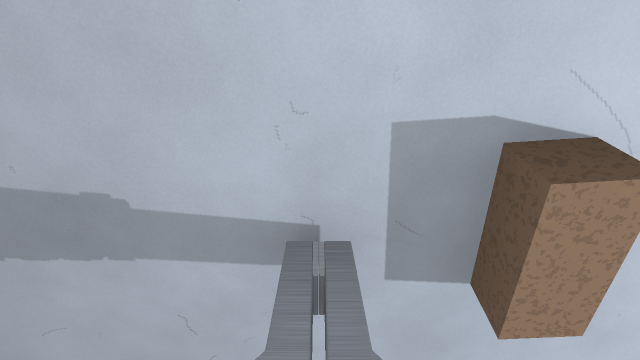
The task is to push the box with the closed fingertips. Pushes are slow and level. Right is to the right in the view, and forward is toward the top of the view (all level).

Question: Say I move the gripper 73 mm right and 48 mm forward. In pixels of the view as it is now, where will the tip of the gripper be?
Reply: [562, 143]

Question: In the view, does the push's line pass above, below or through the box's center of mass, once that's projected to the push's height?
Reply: Above it

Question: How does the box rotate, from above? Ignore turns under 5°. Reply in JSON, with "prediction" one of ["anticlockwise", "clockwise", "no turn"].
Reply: {"prediction": "clockwise"}

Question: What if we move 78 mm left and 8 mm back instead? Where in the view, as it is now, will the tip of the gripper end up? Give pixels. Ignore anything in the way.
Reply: [115, 277]

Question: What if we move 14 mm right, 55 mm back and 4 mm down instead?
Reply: [348, 341]
